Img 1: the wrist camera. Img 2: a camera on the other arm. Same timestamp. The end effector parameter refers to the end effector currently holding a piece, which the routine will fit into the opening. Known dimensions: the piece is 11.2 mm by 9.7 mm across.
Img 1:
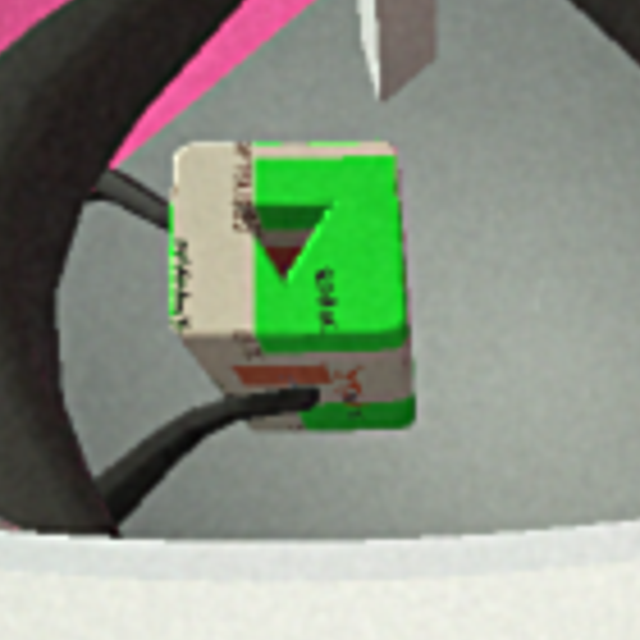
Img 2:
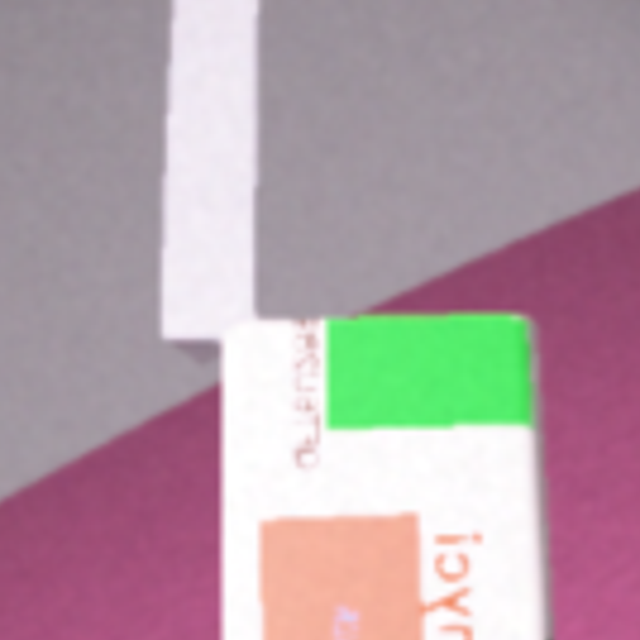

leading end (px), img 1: (392, 69)
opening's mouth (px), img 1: (283, 229)
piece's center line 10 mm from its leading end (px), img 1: (391, 36)
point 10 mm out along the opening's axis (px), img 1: (275, 205)
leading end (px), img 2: (206, 349)
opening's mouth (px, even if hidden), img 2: (372, 376)
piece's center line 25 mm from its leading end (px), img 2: (208, 173)
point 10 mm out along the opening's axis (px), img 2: (370, 291)
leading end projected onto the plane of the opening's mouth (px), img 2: (205, 432)
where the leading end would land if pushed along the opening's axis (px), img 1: (395, 101)
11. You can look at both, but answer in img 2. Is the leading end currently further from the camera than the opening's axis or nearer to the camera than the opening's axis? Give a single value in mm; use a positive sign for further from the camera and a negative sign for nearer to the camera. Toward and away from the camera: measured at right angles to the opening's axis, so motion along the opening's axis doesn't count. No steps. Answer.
18.7
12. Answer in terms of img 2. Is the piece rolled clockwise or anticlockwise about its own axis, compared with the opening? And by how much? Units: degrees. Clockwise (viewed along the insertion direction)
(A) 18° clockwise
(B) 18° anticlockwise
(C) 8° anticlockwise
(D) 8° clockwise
A
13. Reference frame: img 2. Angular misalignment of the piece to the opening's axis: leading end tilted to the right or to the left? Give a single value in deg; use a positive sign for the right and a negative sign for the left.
1
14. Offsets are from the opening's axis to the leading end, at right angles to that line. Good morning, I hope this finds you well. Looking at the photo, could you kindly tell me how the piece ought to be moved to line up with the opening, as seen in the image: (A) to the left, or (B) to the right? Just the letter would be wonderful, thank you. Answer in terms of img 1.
A
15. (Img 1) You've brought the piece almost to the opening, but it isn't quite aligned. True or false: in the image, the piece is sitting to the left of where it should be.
False
